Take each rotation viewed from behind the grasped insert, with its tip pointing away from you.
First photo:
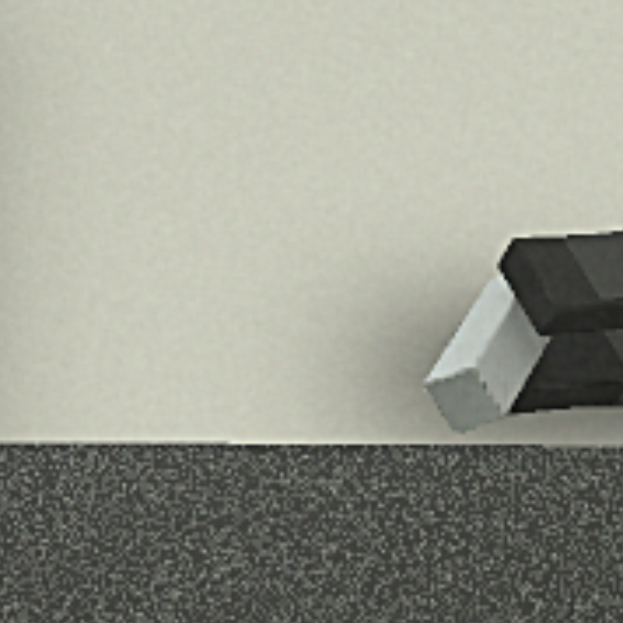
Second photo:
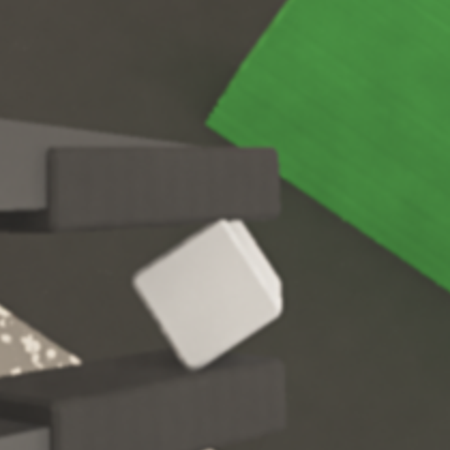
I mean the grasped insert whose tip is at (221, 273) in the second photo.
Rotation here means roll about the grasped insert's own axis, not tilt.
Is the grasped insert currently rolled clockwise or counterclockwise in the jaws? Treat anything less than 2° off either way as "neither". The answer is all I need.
counterclockwise
